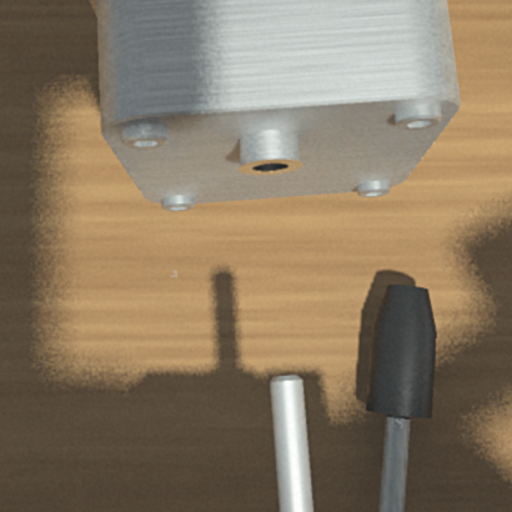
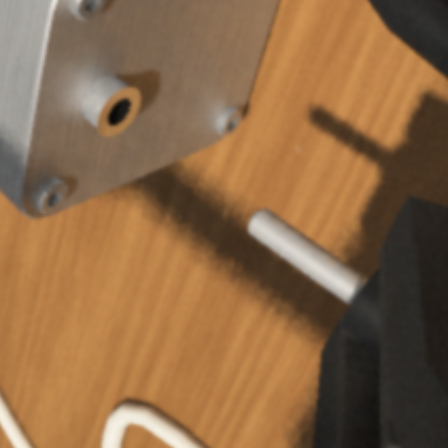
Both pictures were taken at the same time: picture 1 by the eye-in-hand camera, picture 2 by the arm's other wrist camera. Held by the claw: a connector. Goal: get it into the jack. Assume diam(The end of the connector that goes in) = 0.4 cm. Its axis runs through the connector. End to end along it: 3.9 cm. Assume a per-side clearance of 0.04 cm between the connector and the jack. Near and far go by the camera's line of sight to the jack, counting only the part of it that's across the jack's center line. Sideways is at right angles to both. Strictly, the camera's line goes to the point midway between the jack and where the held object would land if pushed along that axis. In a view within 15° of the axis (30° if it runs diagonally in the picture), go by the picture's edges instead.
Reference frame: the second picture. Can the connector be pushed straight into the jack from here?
Yes. It's lined up and straight, so slide it straight in.
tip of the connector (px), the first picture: (285, 375)
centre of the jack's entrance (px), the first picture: (270, 167)
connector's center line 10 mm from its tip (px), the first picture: (292, 461)
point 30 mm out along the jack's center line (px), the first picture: (289, 407)
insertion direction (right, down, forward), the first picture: [-0.07, -0.97, 0.22]
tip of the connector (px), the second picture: (255, 218)
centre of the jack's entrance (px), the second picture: (119, 112)
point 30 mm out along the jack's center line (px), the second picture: (279, 233)
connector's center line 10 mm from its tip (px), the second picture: (315, 261)
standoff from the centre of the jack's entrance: 26 mm
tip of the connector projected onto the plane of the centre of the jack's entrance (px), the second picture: (117, 113)
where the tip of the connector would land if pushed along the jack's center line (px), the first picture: (269, 166)

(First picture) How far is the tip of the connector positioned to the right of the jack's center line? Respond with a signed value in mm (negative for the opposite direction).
0
